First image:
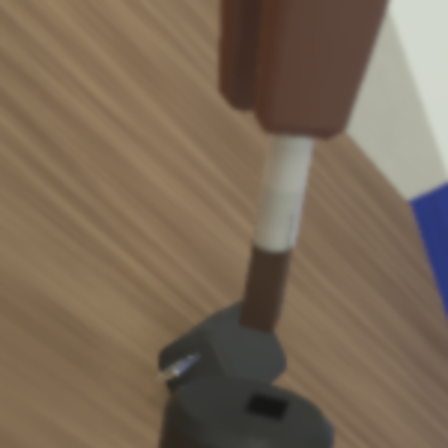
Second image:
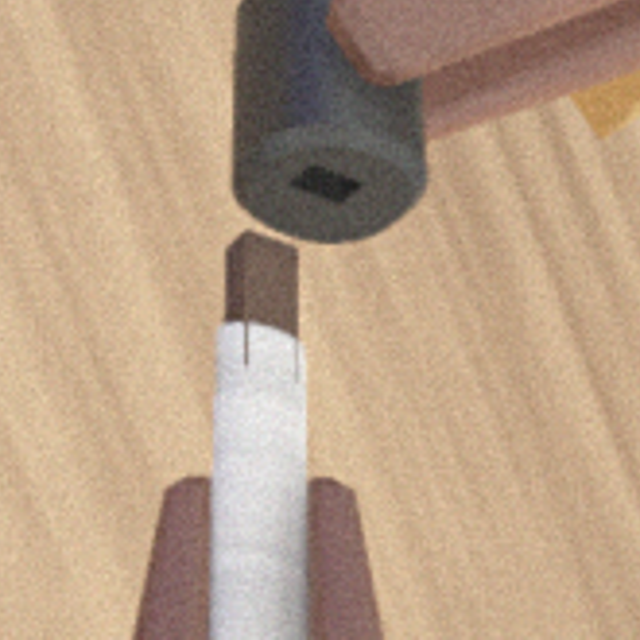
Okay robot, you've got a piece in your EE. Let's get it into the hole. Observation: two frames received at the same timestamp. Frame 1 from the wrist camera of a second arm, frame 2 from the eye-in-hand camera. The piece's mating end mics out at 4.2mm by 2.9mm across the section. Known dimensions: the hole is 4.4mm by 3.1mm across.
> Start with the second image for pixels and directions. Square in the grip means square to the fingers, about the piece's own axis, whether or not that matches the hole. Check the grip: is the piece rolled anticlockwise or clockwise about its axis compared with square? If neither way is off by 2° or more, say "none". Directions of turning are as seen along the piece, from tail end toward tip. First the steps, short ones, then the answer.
Across its tip, its midline runs from [235, 237] to [287, 256]
Square in the fingers, that would run from [230, 246] to [292, 247]
So it's rolled about 31° clockwise
So: Clockwise

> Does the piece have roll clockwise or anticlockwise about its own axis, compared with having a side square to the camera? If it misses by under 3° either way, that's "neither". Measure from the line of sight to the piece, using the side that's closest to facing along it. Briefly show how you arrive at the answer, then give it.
Across its tip, its midline runs from [235, 237] to [287, 256]
Square to the camera, that would run from [230, 246] to [292, 247]
So it's rolled about 31° clockwise
So: Clockwise

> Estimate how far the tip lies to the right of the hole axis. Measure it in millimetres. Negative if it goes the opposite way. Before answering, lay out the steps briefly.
Tip at [261, 247], hole at [325, 184]
Gap along the axis ≈ 5.2 mm
Pushed straight in, it lands at [262, 182]
Its miss has a component of 63.6 px to the left
Scale that way ≈ 14.25 px/mm
Offset = 63.6 / 14.25 = 4.5 mm
So: -4.5

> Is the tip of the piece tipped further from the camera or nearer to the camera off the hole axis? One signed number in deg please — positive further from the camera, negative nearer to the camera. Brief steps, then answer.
If it were straight, the piece would be seen about 57° from end-on
It's seen about 57° from end-on
Its tail end leans 57 - 57 = 0°
So: 0
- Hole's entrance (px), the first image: [267, 406]
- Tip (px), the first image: [259, 322]
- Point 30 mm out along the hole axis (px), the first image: [331, 39]
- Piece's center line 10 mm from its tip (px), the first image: [279, 205]
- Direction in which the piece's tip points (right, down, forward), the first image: [-0.16, 0.98, 0.06]
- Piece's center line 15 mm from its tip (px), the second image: [260, 457]
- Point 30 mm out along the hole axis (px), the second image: [334, 620]
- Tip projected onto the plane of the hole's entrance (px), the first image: [249, 383]
